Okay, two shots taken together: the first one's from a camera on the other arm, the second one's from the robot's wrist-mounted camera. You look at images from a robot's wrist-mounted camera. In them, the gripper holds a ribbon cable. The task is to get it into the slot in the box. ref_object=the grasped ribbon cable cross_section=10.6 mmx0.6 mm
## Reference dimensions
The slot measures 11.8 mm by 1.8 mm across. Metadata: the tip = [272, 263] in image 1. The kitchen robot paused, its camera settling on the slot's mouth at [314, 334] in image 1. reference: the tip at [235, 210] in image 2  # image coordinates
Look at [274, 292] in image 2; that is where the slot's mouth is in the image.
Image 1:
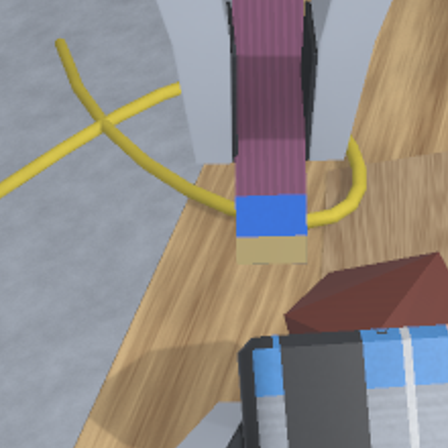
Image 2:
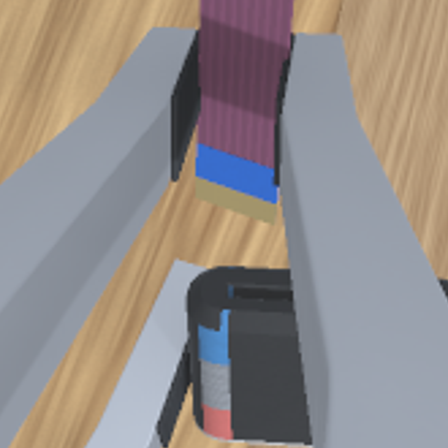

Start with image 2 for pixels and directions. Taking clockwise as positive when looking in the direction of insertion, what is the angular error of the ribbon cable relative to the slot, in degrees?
18°
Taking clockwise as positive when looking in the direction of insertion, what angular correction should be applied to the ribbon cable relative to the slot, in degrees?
-18°
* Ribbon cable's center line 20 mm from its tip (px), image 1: [269, 126]
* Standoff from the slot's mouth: 11.2 mm
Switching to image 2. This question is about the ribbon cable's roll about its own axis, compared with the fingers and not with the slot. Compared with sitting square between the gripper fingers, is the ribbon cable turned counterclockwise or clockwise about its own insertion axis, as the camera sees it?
Clockwise
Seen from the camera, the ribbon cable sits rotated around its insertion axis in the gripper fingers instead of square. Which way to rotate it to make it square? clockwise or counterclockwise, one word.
counterclockwise
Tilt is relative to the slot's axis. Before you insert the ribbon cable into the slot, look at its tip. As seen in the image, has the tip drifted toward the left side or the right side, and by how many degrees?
The left side, 3 degrees
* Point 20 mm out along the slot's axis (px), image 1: [303, 197]
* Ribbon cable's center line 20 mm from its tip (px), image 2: [241, 96]
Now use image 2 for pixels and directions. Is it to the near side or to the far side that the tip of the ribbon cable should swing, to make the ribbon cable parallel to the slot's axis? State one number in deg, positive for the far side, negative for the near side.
-3
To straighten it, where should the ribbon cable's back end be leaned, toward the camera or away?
It should be leaned away from the camera.
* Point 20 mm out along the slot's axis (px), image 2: [274, 181]
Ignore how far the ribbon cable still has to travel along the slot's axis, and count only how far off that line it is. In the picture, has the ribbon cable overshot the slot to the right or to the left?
It has overshot to the left.
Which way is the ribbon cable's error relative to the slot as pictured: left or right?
Left
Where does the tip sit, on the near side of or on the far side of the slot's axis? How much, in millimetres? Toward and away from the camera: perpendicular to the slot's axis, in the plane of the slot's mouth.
3.8 mm to the far side
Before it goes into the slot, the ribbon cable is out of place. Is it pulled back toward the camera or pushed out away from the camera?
Pushed out
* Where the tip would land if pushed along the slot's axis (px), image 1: [278, 339]
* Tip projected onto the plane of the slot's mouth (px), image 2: [237, 270]
